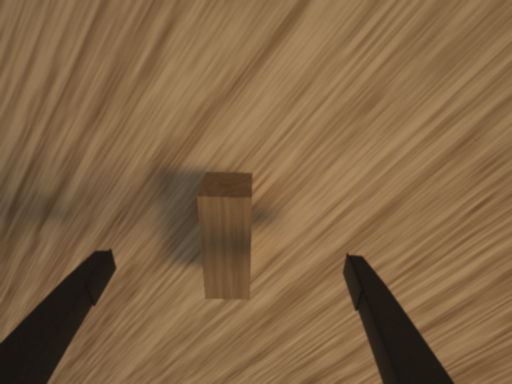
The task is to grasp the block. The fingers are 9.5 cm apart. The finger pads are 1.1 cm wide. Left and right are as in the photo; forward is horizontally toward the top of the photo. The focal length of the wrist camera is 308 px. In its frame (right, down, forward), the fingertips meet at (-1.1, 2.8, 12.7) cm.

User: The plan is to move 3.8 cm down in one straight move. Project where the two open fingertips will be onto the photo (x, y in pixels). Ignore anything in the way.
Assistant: (144, 209) and (326, 212)

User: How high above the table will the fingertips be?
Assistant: -0.8 cm

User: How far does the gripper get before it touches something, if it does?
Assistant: About 3.1 cm

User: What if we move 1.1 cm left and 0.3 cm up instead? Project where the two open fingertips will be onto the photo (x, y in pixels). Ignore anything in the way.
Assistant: (84, 263) and (319, 268)

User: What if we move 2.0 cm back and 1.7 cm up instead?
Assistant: (108, 327) and (347, 331)
